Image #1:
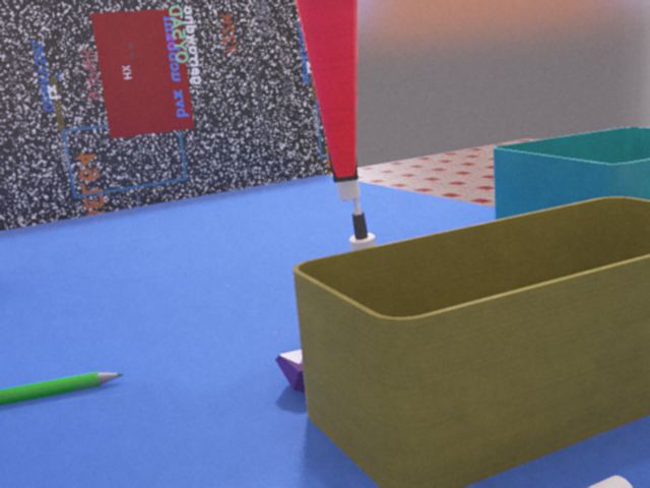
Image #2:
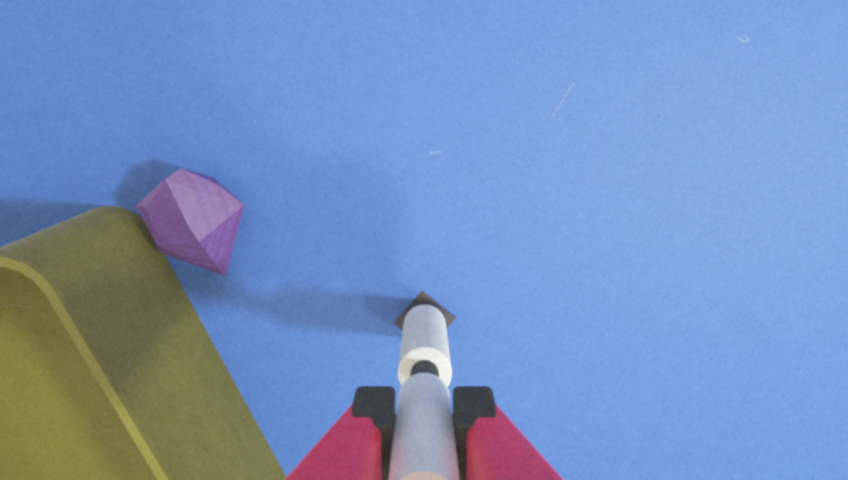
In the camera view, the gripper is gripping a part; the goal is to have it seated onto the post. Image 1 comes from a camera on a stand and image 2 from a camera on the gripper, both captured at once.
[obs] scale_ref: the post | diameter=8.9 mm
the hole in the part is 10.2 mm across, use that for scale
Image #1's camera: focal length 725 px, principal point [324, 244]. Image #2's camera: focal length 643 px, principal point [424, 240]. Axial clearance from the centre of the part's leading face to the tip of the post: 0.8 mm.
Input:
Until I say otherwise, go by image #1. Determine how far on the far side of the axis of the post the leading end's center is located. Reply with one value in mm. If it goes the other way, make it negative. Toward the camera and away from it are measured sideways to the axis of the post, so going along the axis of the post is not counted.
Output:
-0.4

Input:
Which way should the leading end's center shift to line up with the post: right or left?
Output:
right

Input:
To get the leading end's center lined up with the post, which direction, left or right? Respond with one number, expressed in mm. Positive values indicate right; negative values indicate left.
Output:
+3.4
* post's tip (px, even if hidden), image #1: [355, 197]
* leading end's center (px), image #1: [350, 197]
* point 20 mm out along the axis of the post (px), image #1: [350, 166]
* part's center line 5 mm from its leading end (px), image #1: [348, 189]
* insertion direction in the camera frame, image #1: [0.16, 0.93, 0.34]
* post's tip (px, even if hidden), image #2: [424, 408]
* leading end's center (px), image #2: [424, 397]
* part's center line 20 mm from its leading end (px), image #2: [424, 427]
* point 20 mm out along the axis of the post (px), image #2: [425, 443]
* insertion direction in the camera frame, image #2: [0.00, -0.14, 0.99]
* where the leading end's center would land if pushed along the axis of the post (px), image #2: [424, 396]
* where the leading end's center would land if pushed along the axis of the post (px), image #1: [350, 198]
